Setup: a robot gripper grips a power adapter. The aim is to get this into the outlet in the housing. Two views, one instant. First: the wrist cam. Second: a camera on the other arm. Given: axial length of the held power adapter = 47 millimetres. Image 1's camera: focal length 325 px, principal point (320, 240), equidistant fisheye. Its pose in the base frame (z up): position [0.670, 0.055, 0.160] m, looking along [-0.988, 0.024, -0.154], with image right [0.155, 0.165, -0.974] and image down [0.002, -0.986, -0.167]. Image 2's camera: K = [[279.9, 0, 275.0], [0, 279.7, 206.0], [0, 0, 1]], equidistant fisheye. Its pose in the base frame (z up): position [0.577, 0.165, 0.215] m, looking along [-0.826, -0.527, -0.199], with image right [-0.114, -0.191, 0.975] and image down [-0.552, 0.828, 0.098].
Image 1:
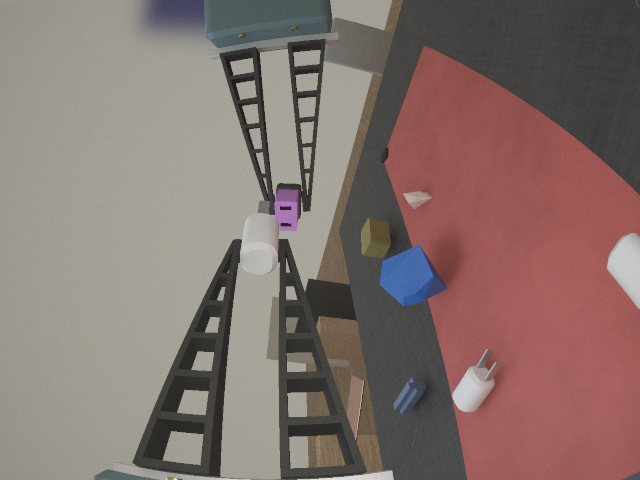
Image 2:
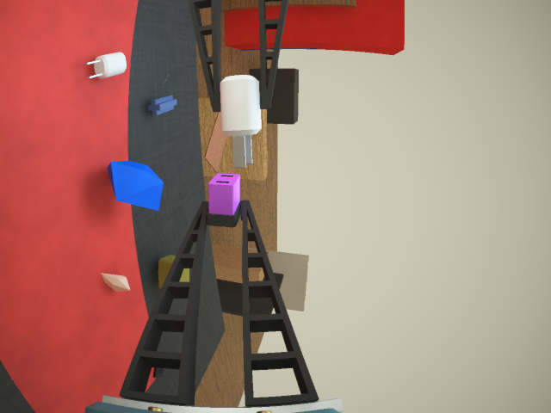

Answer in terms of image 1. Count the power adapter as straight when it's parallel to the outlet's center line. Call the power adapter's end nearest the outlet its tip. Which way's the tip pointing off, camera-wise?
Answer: Toward the camera.
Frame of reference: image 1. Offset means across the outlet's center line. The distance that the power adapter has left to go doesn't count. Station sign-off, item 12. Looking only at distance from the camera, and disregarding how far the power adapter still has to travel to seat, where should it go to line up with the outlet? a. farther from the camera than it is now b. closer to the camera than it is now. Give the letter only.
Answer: a
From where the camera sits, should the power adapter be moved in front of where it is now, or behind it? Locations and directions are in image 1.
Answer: behind
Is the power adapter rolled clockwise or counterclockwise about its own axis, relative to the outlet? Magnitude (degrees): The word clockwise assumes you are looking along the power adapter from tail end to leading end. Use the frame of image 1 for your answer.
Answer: 7° clockwise
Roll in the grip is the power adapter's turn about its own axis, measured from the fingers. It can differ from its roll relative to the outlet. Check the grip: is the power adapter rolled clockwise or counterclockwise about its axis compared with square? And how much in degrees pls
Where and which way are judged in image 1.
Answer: 7° clockwise
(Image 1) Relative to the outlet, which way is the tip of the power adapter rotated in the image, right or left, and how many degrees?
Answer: Left, 6 degrees
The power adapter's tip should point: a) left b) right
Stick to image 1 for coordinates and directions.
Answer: b
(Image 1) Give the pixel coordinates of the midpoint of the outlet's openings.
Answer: (285, 216)
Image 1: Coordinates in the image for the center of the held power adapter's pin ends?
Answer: (263, 210)
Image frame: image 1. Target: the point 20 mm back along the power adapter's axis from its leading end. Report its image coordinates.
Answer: (261, 229)
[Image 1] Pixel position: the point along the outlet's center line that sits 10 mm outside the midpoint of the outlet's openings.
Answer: (284, 224)
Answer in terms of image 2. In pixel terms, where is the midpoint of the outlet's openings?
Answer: (224, 178)
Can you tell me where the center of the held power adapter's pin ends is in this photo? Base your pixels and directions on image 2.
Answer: (243, 165)
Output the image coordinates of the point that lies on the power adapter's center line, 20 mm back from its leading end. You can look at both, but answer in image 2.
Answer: (241, 128)
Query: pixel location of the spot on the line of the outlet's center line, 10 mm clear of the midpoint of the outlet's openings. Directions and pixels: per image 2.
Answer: (224, 162)
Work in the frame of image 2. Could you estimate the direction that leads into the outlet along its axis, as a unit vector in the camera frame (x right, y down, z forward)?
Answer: [-0.06, 0.92, 0.38]
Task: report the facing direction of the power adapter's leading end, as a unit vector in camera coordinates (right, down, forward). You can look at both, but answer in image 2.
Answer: [0.03, 0.95, 0.30]
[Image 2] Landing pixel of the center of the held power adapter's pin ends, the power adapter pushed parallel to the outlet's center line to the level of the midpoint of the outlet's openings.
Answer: (243, 185)
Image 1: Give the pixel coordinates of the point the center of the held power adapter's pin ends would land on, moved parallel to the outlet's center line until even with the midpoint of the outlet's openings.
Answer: (266, 201)
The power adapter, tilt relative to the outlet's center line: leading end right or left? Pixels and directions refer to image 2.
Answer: Right
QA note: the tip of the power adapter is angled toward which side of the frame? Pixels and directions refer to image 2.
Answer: Right
